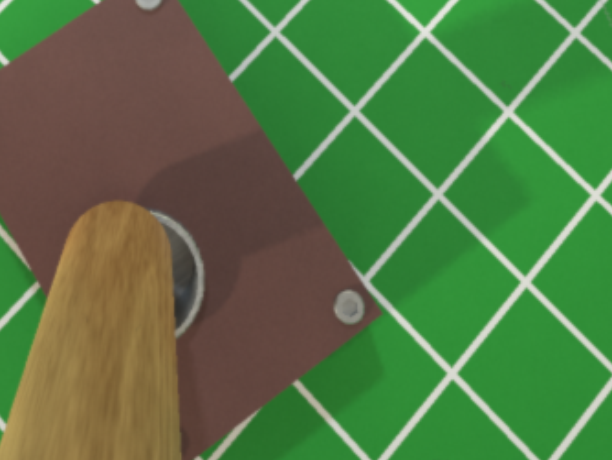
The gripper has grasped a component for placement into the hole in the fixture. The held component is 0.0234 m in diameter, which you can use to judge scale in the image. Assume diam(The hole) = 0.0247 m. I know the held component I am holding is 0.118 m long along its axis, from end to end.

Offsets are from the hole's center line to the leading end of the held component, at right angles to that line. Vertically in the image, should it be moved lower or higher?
Lower

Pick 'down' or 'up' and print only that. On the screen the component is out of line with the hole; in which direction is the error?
up

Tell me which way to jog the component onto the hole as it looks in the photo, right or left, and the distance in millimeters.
Right, 5.2 millimeters

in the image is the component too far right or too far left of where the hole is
too far left

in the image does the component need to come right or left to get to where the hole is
right

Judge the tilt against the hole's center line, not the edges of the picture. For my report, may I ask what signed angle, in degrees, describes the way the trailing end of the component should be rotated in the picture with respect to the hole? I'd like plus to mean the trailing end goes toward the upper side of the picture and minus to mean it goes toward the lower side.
+7°

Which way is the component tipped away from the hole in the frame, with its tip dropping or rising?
rising
